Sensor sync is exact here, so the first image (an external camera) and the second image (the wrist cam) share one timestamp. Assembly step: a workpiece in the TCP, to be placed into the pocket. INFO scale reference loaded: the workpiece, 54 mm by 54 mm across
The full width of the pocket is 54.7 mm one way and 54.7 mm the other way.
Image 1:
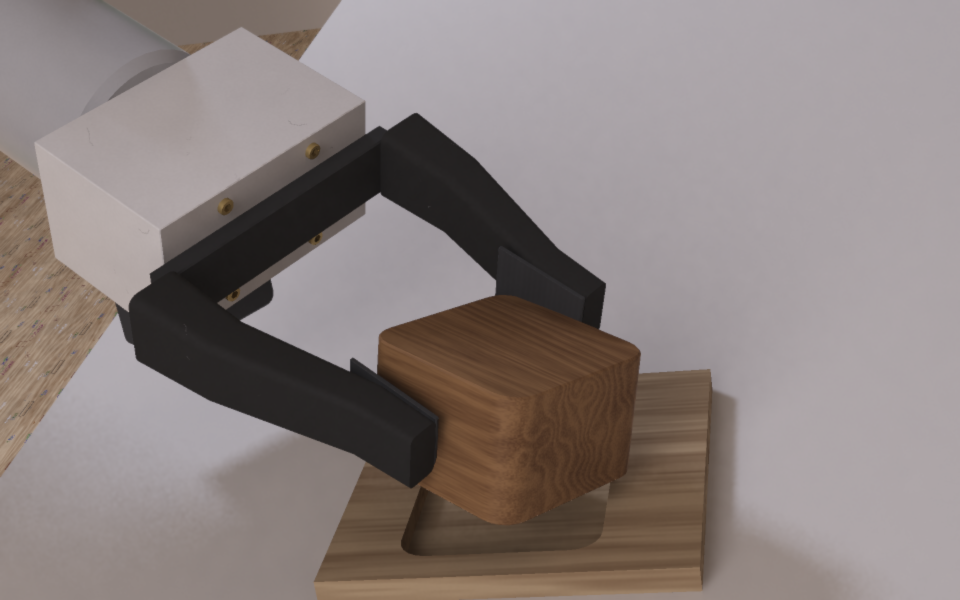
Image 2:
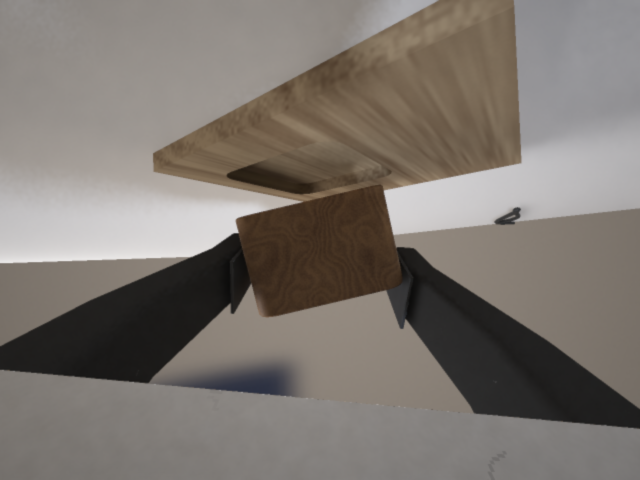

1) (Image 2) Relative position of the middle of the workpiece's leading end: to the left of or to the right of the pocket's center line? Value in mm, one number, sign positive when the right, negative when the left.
-1.9

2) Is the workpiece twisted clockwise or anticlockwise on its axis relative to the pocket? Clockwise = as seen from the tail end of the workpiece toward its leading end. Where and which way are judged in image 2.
clockwise

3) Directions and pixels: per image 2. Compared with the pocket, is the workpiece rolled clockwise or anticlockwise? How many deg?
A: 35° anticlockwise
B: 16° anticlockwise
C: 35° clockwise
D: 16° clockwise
C
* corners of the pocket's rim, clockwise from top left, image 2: [217, 176], [331, 136], [397, 174], [302, 195]

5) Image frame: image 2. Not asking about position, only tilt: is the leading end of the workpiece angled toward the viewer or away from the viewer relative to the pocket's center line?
toward
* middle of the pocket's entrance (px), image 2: [312, 175]
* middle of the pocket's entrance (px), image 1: [510, 498]
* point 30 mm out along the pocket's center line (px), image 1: [495, 403]
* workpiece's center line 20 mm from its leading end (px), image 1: [505, 396]
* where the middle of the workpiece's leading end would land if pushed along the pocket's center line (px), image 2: [307, 175]
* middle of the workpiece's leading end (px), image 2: [309, 204]
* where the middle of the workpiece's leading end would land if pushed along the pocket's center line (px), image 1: [506, 502]
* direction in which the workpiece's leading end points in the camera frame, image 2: [-0.23, -0.97, -0.07]
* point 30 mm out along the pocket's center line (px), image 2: [316, 245]
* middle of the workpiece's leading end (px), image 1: [500, 462]
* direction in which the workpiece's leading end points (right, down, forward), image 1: [-0.07, 0.93, 0.37]
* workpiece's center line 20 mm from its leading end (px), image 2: [320, 250]

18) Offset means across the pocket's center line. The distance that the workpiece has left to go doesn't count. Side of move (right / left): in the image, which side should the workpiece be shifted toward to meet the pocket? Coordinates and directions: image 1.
Right

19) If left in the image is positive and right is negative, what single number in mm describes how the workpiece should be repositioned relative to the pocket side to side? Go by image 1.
-1.2 mm
